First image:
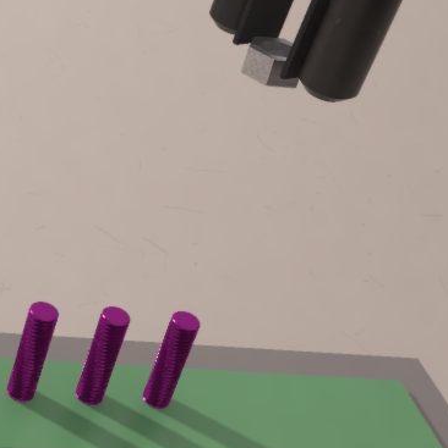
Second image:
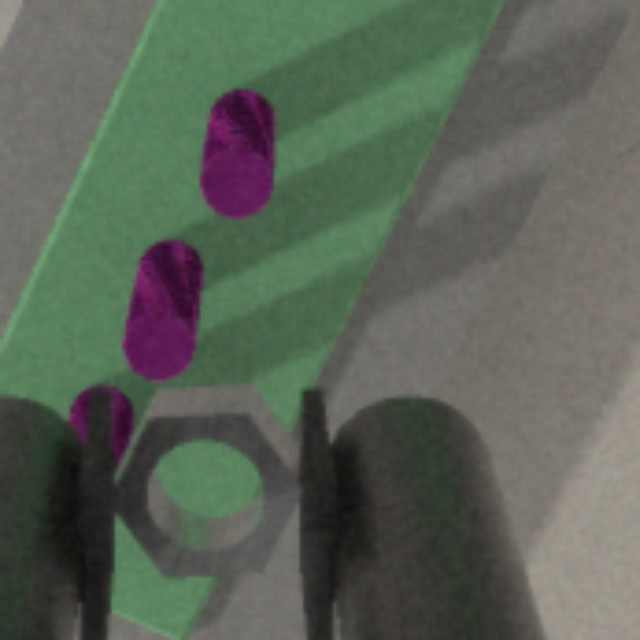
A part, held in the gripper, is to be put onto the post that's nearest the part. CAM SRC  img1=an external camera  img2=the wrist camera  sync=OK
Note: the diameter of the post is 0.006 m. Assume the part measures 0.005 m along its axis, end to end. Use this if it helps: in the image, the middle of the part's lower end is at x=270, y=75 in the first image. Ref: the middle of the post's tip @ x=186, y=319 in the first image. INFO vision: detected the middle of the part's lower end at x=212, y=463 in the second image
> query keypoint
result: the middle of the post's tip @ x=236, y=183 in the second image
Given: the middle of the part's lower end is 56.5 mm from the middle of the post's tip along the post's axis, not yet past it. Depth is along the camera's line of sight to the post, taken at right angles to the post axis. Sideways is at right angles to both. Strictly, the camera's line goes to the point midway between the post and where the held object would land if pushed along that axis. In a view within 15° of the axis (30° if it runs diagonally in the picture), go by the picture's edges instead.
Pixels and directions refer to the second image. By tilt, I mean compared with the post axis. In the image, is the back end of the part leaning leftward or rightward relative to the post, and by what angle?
Leftward, 2.6°

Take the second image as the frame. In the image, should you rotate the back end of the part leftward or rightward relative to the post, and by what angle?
Rightward, 2.6°

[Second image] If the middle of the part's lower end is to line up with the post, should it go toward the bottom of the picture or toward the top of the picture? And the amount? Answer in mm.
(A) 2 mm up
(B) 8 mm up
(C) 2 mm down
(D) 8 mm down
A

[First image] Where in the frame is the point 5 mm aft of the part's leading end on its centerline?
x=279, y=49

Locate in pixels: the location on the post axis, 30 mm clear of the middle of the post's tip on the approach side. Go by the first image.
x=233, y=198

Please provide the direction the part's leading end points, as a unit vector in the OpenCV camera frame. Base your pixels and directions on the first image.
[-0.14, 0.85, 0.51]

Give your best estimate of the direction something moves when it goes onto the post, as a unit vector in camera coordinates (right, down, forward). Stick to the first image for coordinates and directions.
[-0.17, 0.82, 0.54]

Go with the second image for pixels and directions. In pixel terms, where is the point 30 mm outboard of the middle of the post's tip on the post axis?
x=227, y=293

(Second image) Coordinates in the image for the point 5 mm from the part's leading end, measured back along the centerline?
x=205, y=495

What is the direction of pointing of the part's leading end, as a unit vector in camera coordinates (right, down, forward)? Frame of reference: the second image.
[0.08, -0.27, 0.96]

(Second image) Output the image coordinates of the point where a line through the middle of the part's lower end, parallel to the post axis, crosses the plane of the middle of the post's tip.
x=234, y=213

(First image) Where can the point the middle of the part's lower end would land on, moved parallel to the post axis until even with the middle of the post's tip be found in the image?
x=177, y=321

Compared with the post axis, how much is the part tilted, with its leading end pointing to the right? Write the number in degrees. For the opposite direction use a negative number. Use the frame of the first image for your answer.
2.3

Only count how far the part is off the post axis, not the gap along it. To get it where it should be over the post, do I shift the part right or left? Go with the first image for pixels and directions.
right

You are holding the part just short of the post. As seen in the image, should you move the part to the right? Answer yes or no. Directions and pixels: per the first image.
Yes

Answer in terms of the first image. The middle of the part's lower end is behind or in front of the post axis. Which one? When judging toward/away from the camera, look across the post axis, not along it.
In front

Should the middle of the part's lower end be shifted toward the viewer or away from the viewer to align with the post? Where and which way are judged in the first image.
Away
